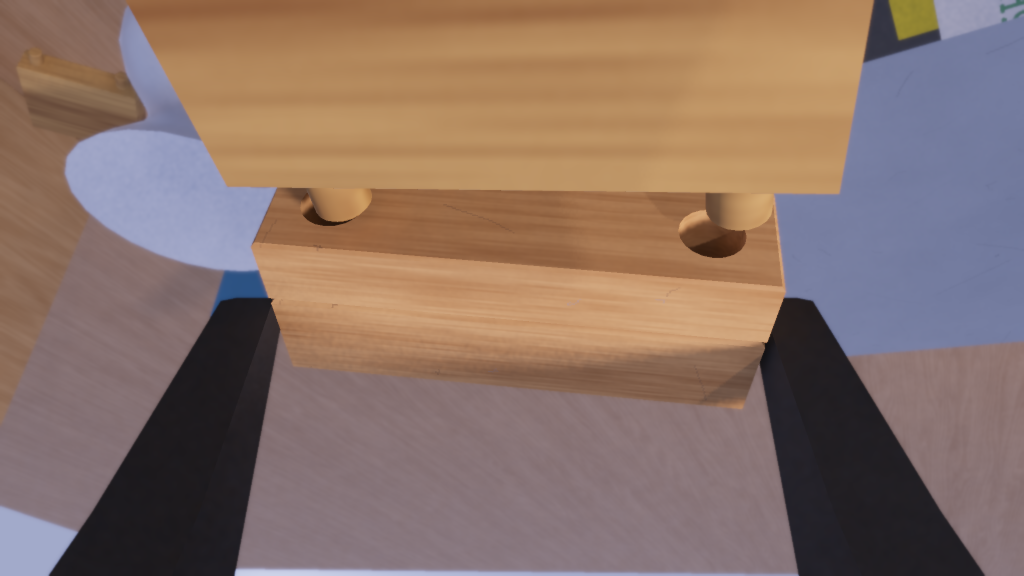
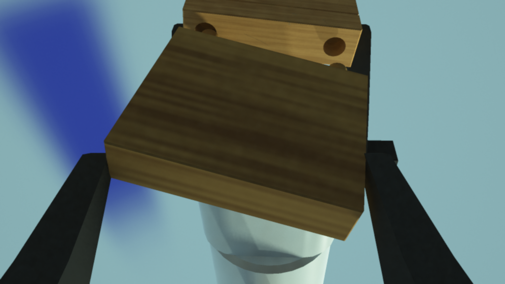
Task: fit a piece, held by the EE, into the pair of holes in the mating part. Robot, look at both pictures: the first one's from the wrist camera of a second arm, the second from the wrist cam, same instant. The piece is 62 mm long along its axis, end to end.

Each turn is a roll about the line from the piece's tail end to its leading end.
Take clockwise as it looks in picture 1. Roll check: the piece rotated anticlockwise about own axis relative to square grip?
no
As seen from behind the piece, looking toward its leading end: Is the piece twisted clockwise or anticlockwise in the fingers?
clockwise
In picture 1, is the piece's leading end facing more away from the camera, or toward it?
away
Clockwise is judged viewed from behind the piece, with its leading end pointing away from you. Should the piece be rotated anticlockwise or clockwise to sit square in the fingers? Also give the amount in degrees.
8° anticlockwise
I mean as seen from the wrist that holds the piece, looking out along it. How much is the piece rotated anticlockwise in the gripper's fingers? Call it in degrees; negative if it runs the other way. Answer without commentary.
-8
